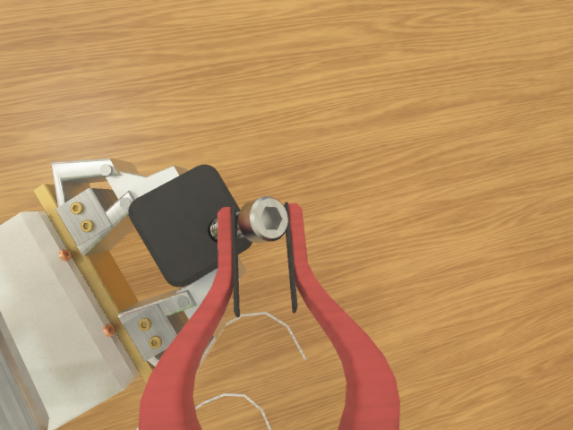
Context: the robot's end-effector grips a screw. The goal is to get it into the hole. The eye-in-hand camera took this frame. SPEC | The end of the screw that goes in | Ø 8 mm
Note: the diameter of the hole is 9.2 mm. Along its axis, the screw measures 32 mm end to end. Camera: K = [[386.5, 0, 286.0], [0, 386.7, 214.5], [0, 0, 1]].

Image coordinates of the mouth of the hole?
(221, 230)
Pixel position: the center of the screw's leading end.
(220, 229)
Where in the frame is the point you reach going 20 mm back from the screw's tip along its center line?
(250, 222)
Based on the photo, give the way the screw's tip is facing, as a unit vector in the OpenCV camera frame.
[-0.57, 0.12, 0.81]
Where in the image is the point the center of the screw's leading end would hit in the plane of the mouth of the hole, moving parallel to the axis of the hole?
(220, 230)
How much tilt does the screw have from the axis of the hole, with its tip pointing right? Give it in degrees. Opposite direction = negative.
-25.7
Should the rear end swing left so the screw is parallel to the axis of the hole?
yes
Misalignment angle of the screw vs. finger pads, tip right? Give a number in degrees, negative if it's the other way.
-31.5
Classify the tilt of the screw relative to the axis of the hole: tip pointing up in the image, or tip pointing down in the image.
down
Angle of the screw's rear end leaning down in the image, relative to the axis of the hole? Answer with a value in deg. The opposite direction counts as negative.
-1.9
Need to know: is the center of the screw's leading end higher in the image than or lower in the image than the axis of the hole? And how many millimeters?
0 mm
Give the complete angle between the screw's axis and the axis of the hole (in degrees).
25.8
